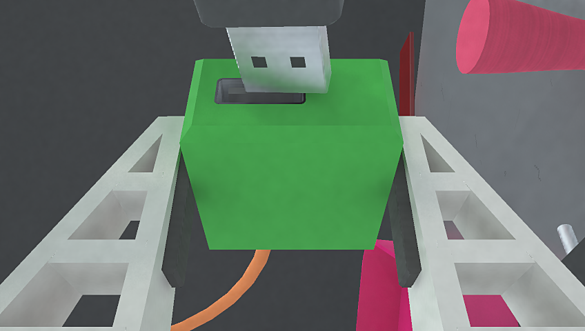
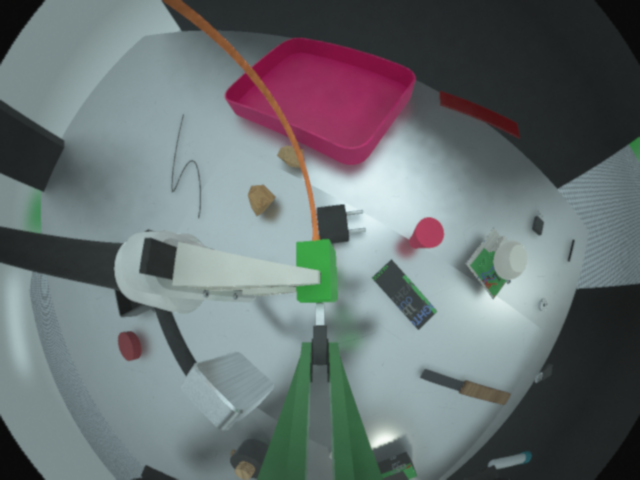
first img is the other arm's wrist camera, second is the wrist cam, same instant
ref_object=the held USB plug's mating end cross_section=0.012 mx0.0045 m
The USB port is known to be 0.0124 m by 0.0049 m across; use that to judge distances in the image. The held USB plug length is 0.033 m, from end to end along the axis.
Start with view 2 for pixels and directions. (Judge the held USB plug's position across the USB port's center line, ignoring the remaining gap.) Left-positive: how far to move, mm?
1.3 mm
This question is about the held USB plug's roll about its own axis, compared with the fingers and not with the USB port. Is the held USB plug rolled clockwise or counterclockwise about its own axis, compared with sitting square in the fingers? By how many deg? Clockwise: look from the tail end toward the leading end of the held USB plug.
0.0°
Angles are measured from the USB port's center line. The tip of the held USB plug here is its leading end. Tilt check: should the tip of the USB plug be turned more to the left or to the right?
left
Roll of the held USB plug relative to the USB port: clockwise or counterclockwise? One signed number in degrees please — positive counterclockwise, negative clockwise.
-10.9
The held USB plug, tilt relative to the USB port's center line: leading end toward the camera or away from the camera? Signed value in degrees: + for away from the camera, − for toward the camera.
8.6
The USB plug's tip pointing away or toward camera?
away
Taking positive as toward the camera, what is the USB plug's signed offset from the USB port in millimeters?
-3.9 mm
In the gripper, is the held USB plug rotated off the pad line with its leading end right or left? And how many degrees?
0.0°
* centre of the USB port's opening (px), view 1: x=260, y=90
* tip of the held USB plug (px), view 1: x=288, y=83
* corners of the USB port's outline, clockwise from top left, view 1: x=219, y=79, x=302, y=79, x=303, y=102, x=216, y=102
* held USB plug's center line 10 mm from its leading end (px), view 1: x=276, y=24
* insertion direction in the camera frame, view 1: [0.00, 0.62, 0.78]
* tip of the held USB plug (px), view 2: x=320, y=304
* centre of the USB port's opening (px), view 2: x=317, y=302
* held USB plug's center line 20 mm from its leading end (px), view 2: x=320, y=340
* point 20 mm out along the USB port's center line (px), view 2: x=318, y=339
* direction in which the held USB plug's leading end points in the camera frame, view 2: [0.00, -0.91, 0.41]
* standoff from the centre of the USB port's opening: 1.0 mm
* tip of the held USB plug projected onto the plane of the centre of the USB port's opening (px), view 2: x=319, y=302
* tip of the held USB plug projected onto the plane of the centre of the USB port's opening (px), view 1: x=288, y=88
